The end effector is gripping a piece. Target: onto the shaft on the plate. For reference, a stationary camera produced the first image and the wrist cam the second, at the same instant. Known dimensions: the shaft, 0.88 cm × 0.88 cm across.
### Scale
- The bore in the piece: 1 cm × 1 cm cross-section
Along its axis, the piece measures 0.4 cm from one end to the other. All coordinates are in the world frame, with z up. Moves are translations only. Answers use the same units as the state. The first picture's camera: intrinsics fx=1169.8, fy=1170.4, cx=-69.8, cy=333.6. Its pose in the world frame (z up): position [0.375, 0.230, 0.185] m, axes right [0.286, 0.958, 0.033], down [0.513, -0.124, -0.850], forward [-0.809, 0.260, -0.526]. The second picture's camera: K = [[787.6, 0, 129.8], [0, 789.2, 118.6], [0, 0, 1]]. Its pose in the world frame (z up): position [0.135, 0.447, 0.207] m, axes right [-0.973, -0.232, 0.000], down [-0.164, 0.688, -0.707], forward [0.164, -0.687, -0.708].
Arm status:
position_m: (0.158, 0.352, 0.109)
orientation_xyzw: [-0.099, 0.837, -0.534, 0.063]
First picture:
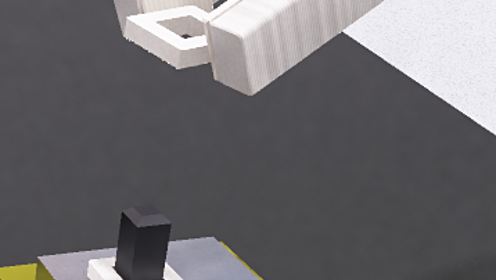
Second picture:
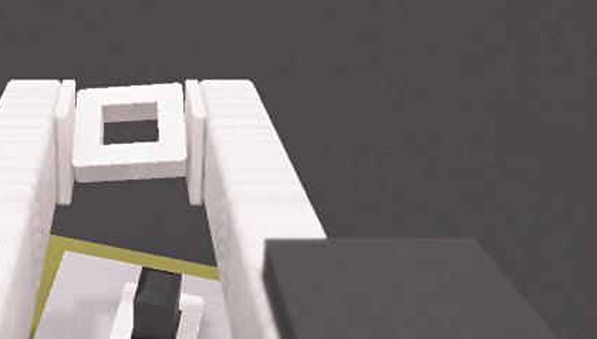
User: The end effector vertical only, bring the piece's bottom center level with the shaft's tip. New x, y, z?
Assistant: (0.158, 0.352, 0.067)
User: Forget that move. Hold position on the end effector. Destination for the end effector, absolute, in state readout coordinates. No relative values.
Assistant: (0.158, 0.352, 0.109)
